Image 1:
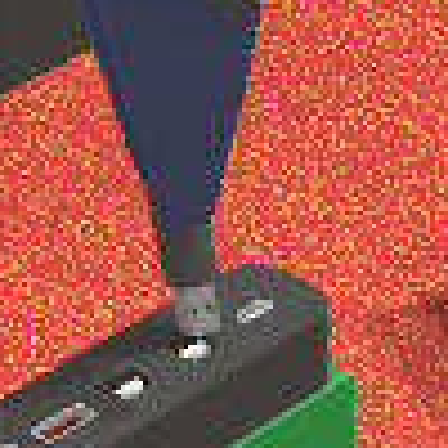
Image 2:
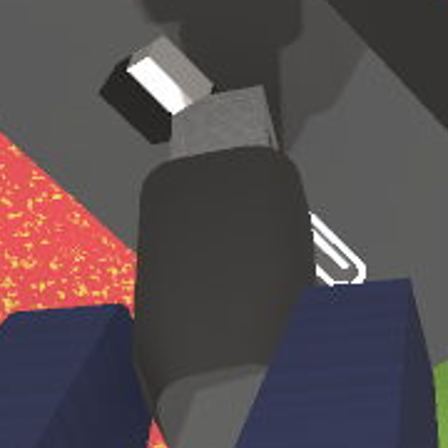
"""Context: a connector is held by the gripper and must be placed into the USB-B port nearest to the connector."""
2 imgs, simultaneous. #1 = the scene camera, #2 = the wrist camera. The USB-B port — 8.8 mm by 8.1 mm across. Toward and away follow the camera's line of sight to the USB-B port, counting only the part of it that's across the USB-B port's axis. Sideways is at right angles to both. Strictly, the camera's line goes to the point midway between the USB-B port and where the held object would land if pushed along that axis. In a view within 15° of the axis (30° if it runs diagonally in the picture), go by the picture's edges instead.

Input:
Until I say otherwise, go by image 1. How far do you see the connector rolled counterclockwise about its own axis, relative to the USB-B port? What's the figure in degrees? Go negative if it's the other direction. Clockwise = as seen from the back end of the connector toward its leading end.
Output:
-28

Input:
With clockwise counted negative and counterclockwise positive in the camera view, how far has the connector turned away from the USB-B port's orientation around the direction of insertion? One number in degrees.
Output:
-28°

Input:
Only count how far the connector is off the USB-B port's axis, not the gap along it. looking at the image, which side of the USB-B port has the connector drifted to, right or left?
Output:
right

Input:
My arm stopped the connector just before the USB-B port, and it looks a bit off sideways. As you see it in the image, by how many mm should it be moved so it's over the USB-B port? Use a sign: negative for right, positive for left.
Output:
+2 mm

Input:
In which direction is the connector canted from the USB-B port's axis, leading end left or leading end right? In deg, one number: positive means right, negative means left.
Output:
8

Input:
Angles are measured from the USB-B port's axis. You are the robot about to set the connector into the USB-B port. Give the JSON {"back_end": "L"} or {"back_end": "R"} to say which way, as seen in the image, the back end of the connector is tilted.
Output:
{"back_end": "L"}

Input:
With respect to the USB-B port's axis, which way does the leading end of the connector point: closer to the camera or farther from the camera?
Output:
Closer

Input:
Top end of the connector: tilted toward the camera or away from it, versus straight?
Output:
Away

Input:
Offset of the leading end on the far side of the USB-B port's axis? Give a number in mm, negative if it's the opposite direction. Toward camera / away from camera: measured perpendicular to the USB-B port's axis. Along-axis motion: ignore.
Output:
5

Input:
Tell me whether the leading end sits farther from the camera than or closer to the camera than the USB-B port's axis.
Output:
Farther
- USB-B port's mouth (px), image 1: x=193, y=346
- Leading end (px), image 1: x=202, y=328
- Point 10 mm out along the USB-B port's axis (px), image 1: x=191, y=307
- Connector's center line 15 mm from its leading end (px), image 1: x=189, y=265
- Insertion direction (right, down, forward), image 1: [0.04, 0.87, 0.50]
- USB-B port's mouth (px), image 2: x=163, y=96
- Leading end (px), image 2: x=227, y=135
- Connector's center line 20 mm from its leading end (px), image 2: x=228, y=264
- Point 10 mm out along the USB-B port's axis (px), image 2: x=138, y=170
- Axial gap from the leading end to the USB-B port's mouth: 1 mm
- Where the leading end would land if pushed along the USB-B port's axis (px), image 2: x=229, y=126
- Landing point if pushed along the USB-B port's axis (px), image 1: x=202, y=332
